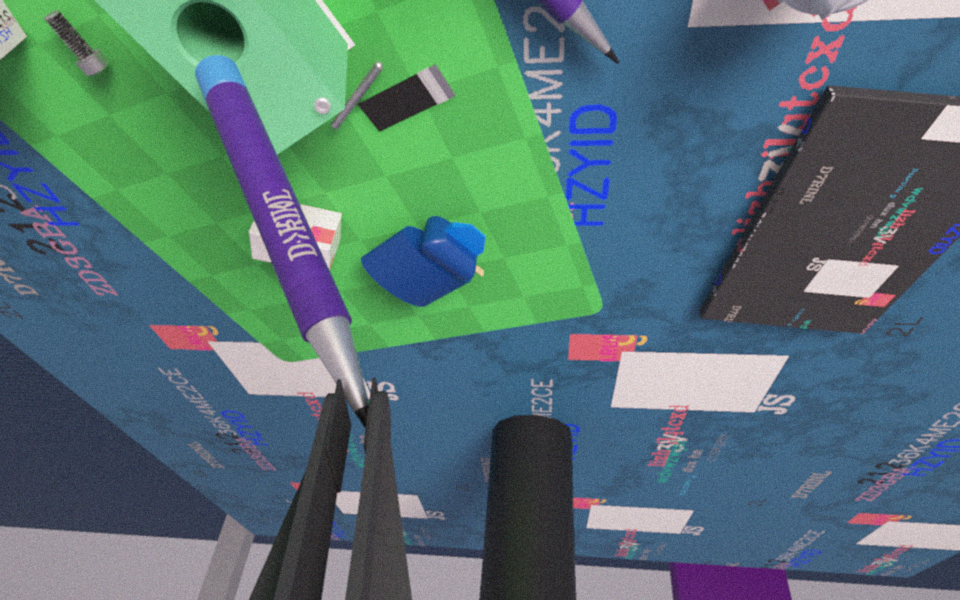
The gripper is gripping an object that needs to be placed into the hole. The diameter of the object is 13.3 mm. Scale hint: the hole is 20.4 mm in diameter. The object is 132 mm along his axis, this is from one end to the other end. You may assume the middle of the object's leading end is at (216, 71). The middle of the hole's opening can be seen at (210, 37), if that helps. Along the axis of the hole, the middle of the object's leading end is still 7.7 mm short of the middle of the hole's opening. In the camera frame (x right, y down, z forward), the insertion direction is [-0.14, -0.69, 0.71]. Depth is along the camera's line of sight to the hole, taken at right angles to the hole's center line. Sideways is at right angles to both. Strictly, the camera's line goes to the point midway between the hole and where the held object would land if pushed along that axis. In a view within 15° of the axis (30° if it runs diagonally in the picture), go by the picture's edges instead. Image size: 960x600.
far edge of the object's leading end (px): (209, 84)
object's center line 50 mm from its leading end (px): (265, 185)
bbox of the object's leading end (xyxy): [197, 56, 234, 85]
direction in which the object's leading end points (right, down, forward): [-0.46, -0.81, 0.36]
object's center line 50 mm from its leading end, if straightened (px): (181, 148)
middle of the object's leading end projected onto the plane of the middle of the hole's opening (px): (220, 61)
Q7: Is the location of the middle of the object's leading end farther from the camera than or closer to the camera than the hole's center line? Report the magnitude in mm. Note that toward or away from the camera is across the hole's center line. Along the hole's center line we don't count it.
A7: farther, 5.5 mm
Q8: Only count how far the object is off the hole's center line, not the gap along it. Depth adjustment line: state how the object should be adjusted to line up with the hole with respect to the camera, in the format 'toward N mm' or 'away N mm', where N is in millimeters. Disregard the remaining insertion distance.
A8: toward 5.5 mm
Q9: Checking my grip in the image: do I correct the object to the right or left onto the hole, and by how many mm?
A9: Left, 5.5 mm
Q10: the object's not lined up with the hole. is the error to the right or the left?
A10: to the right
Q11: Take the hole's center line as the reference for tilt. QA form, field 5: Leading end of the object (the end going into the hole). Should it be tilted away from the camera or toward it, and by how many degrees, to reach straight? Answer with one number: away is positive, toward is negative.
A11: 3.2°
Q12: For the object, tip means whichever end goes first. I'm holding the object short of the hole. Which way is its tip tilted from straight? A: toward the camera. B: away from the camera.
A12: A
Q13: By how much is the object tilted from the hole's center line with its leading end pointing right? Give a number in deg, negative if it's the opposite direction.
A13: -27.8
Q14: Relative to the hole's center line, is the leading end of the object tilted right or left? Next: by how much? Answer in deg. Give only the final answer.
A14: left, 27.8°
